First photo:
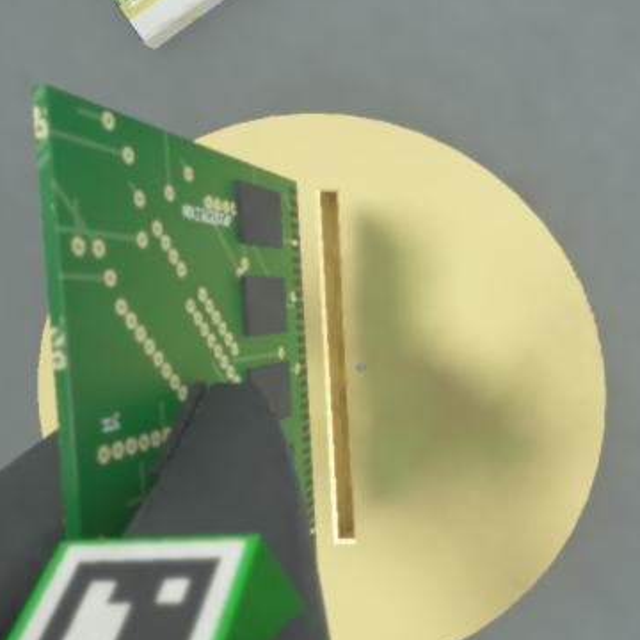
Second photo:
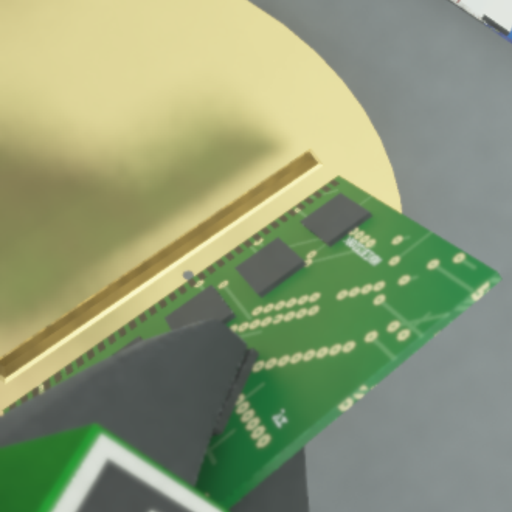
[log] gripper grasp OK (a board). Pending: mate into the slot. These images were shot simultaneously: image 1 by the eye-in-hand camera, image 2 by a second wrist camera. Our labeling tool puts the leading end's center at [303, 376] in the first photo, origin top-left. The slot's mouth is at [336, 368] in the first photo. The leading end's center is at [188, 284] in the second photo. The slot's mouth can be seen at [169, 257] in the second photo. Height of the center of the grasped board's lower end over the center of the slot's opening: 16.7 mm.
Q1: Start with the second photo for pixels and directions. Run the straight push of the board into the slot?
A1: Yes. It's lined up and straight, so push it straight in.

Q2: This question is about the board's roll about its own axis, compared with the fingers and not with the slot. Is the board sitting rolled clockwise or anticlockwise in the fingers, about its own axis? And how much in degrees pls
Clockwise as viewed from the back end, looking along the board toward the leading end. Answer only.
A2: 0°
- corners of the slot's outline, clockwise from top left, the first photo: [318, 190], [335, 190], [353, 540], [336, 540]
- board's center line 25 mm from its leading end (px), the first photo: [236, 392]
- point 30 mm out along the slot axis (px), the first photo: [271, 384]
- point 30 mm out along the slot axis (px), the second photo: [205, 310]
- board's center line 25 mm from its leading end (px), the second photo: [223, 336]
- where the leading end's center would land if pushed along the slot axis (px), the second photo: [169, 257]
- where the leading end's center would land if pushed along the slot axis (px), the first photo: [336, 368]
